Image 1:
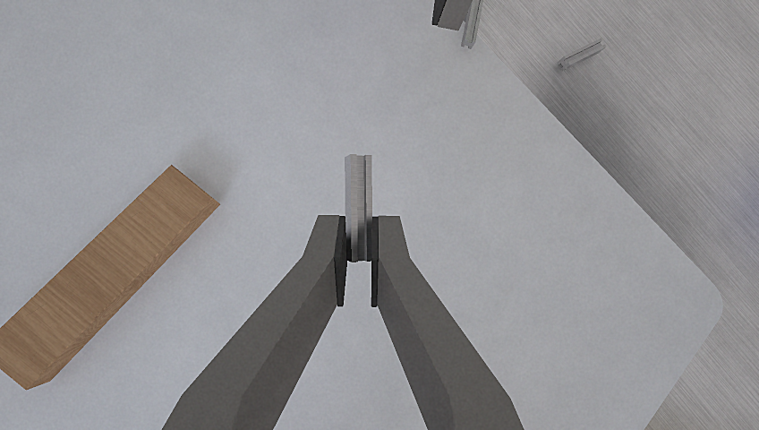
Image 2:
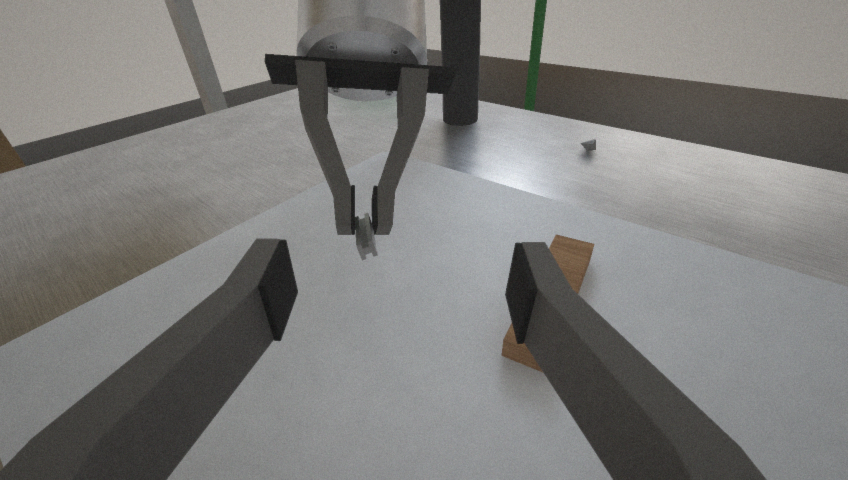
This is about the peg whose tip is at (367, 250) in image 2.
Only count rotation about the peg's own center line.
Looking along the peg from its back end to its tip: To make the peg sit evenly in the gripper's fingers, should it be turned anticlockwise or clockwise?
anticlockwise

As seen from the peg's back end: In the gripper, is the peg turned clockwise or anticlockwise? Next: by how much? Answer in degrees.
20° clockwise

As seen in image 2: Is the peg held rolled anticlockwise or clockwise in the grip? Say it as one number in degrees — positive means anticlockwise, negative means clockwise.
20

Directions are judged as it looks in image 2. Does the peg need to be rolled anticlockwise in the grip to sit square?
no
